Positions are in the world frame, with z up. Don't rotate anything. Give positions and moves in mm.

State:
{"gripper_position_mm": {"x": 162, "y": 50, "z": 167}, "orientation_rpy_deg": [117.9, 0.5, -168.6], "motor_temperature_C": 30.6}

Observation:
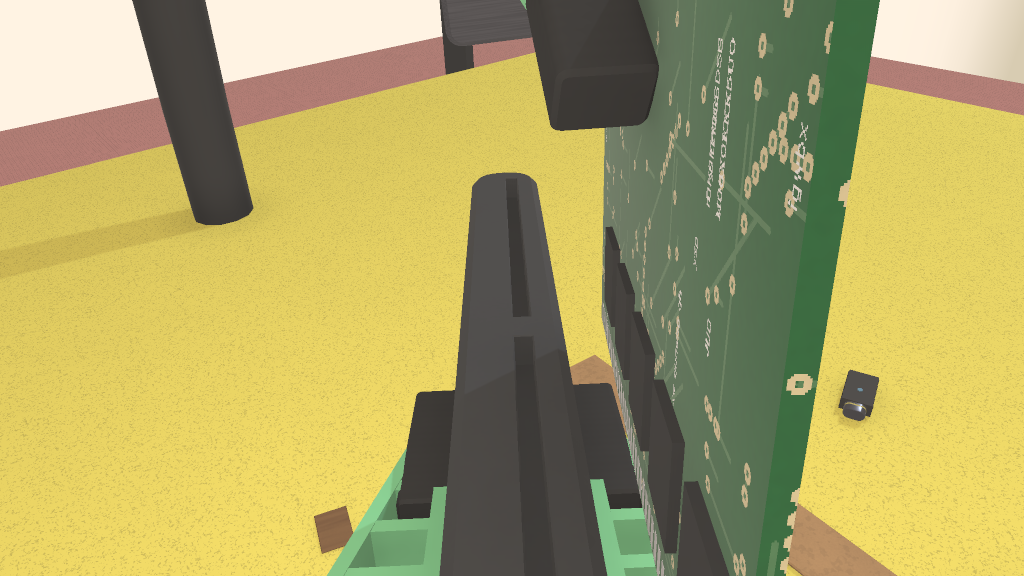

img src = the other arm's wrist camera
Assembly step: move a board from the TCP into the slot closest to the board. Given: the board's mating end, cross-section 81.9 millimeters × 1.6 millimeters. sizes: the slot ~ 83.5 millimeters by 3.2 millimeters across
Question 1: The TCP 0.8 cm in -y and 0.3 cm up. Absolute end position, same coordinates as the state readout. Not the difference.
{"x": 162, "y": 42, "z": 170}
